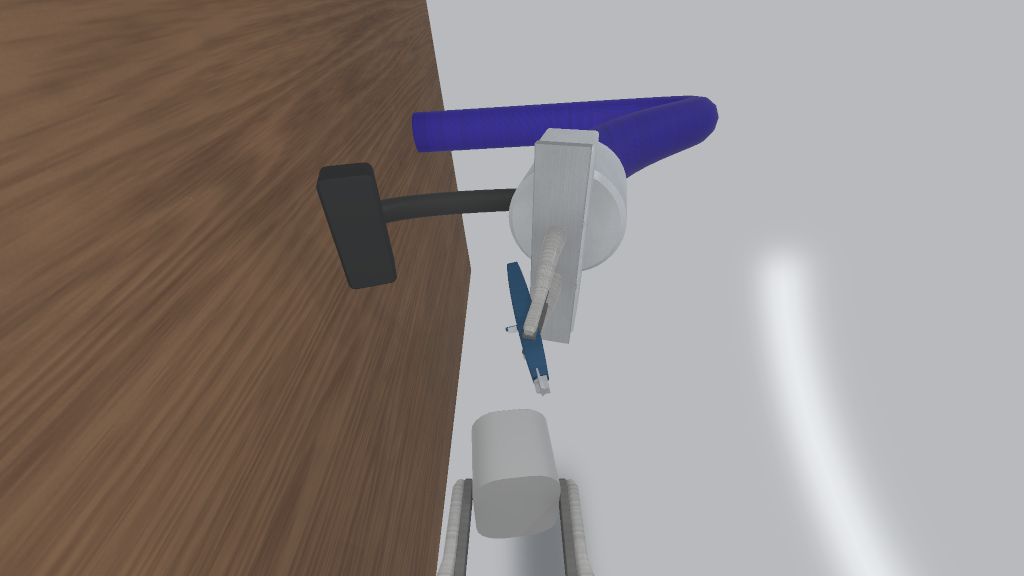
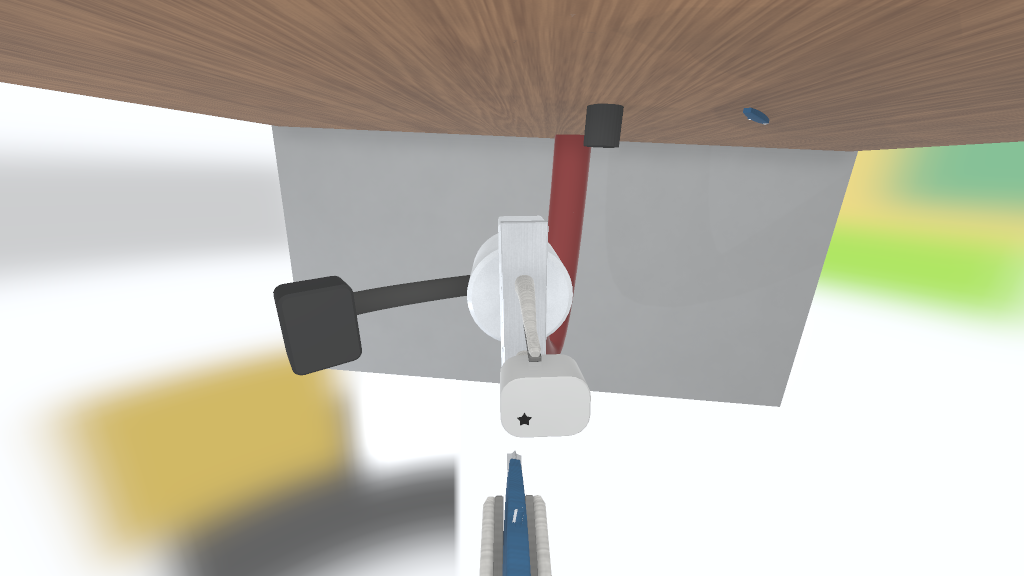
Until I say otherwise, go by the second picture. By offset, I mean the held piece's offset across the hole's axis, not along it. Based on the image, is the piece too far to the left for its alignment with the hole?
Yes
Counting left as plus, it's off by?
4 mm
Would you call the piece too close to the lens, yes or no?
No
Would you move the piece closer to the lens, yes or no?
Yes
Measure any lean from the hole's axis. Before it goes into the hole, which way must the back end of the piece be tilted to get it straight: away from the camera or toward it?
The back end must be tilted 2° away from the camera.
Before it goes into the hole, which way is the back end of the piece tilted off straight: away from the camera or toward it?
The back end is tilted 2° toward the camera.
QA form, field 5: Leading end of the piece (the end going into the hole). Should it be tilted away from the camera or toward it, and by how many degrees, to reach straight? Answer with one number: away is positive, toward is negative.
-2°
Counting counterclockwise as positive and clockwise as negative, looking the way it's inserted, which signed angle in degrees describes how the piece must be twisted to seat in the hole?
10°
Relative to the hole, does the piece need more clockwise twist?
No.
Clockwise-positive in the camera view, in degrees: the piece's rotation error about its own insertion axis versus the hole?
10°
